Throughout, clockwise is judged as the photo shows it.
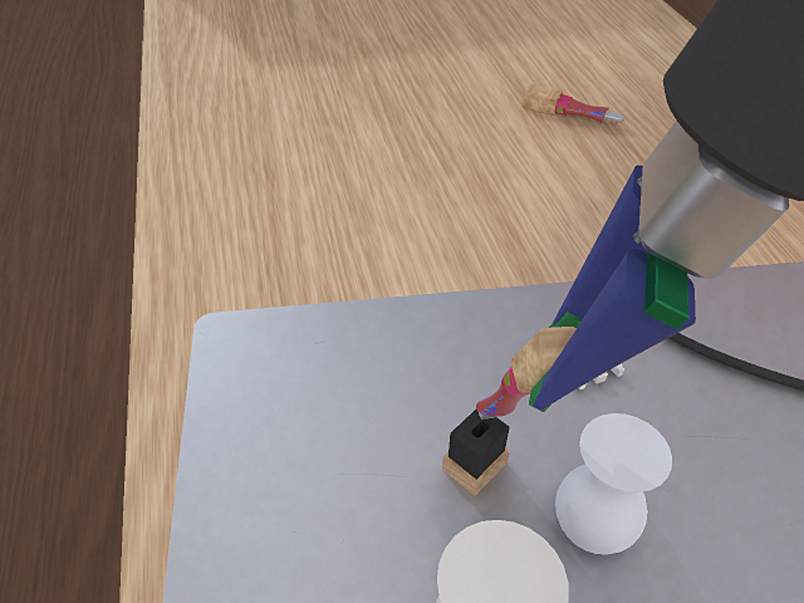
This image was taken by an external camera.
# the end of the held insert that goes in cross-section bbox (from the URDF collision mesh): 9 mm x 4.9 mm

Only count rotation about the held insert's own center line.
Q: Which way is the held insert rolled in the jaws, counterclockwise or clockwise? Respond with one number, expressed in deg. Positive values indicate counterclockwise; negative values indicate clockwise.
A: 33
